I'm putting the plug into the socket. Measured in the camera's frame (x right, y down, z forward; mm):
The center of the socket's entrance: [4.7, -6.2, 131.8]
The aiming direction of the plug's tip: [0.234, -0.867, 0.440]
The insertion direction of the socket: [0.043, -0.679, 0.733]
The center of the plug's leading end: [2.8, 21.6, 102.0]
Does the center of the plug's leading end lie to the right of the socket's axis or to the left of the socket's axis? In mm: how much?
0 mm
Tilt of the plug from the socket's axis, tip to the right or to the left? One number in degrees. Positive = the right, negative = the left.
11
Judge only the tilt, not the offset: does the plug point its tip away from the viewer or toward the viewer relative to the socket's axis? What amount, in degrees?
20° toward
